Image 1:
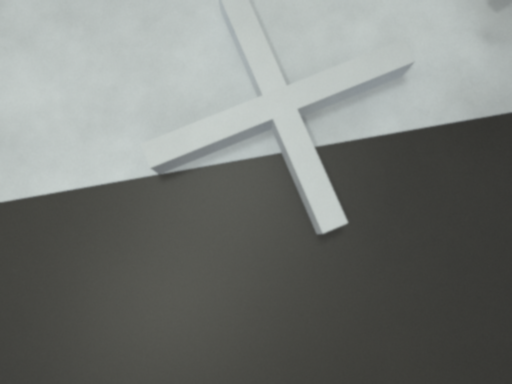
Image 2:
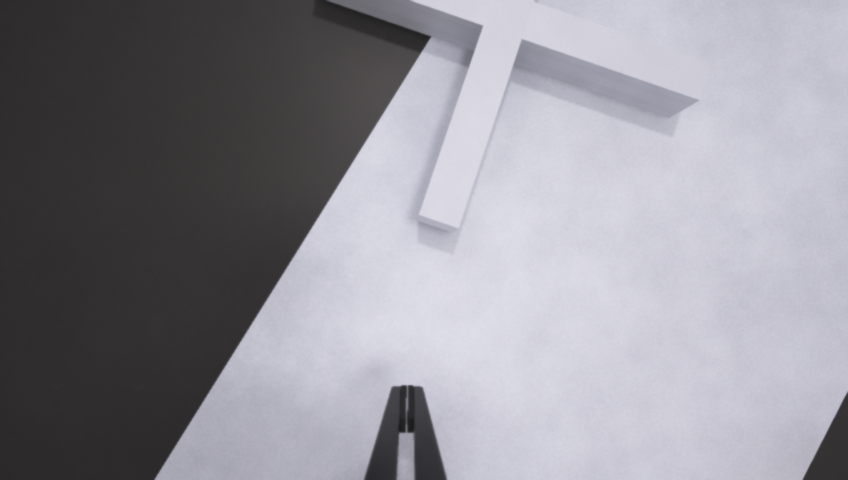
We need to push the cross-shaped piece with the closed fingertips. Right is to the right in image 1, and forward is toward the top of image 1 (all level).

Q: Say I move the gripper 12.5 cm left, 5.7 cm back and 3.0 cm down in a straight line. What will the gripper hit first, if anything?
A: The cross-shaped piece
